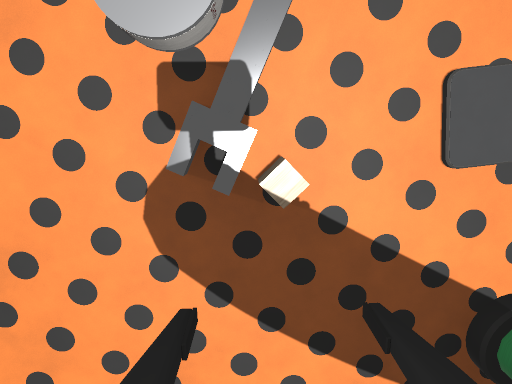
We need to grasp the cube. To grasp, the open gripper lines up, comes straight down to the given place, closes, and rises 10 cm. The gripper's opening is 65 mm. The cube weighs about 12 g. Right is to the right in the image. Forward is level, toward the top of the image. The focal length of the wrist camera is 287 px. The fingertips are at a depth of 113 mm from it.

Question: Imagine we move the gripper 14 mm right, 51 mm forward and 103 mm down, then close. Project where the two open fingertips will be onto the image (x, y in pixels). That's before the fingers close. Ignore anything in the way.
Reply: (240, 159) and (332, 157)

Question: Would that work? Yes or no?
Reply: No

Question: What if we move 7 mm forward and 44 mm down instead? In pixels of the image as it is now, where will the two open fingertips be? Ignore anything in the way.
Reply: (211, 252) and (332, 249)

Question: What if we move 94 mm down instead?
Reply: (221, 232) and (312, 229)

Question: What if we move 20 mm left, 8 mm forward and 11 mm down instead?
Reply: (154, 281) and (307, 276)

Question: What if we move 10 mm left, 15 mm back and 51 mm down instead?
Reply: (197, 283) and (310, 280)

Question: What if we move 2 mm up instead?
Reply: (196, 317) and (363, 312)

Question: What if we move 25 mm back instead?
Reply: (200, 368) and (357, 363)
